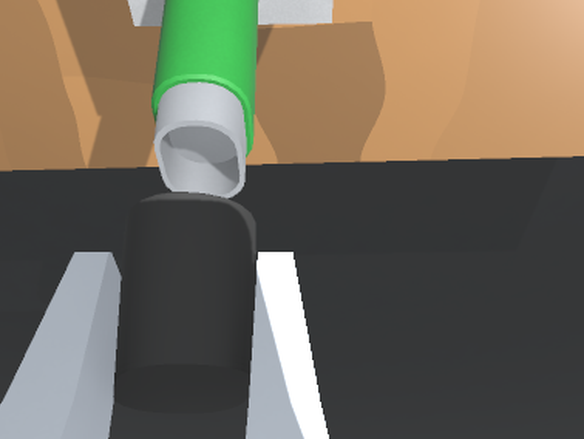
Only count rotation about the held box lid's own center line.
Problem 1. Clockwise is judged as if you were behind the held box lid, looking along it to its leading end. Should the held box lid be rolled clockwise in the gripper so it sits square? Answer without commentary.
No
